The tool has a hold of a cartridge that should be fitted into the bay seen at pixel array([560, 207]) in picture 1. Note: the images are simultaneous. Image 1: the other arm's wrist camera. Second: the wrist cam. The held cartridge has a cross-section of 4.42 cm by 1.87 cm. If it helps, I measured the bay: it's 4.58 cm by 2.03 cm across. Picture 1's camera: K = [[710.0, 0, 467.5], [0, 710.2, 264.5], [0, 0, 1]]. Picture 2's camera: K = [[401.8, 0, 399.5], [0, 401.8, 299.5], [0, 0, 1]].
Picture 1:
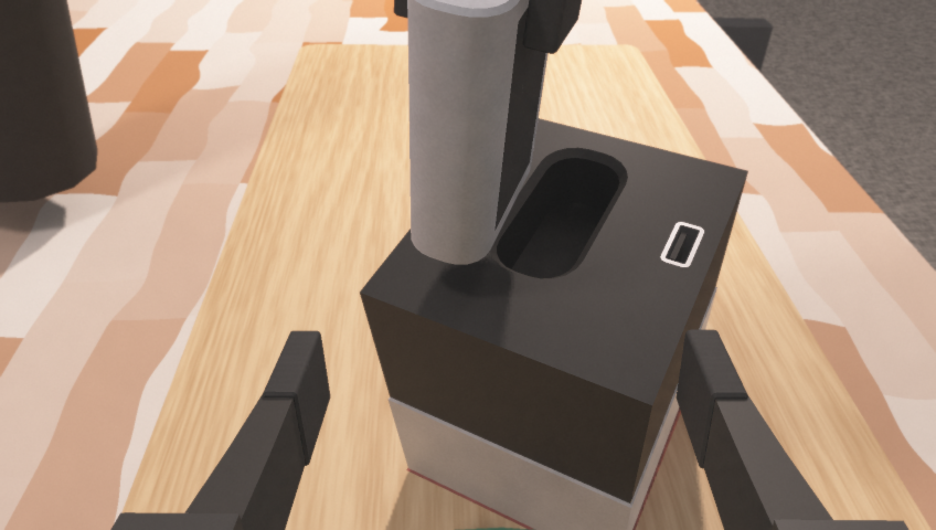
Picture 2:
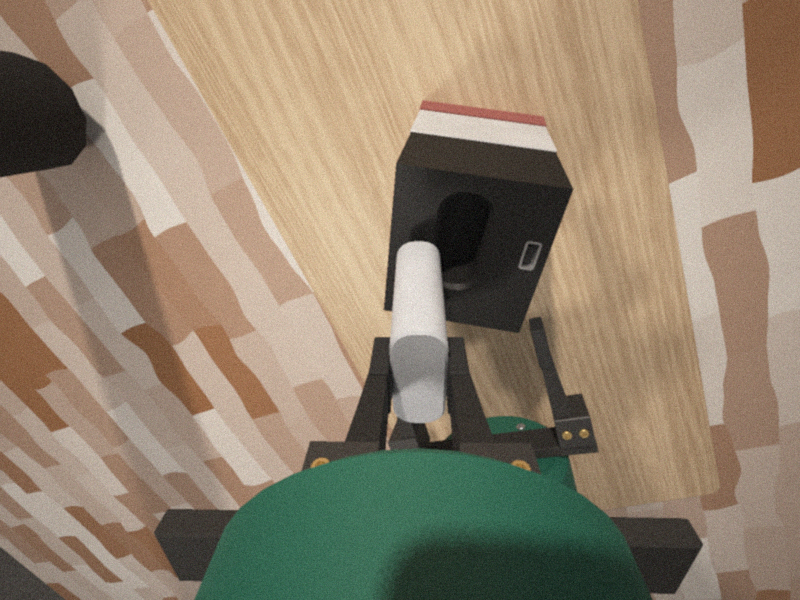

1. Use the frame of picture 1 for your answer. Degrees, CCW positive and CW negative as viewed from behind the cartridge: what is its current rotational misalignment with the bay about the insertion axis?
7°

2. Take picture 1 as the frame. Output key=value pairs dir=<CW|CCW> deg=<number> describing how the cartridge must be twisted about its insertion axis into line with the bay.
dir=CW deg=7

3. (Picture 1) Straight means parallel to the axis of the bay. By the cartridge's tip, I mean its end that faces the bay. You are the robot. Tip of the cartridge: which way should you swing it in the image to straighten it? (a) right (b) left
a

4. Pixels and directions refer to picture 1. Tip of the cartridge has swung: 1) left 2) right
1

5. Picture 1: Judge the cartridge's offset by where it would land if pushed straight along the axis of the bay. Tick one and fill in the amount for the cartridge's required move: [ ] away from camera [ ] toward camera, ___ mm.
Away from camera, 8.2 mm

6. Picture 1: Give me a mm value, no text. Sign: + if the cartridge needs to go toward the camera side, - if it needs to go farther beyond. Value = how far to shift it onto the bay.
-8.2

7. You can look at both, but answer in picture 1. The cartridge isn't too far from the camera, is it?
No, it isn't.

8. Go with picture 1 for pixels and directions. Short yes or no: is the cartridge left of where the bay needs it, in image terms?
Yes

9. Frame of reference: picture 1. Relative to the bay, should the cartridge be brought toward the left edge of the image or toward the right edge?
It should be brought toward the right edge.
